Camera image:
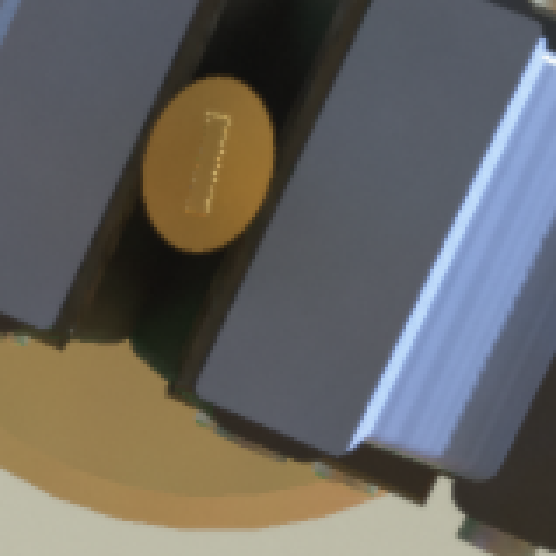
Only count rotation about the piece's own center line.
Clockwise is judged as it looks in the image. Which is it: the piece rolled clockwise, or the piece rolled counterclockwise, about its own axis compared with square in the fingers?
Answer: counterclockwise

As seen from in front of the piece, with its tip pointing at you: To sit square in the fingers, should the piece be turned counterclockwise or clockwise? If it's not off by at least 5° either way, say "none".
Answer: clockwise

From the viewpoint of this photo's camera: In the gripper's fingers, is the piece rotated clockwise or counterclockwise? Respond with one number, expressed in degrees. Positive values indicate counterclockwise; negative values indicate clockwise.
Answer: 11

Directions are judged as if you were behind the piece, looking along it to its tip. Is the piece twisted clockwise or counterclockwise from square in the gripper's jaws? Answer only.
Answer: clockwise
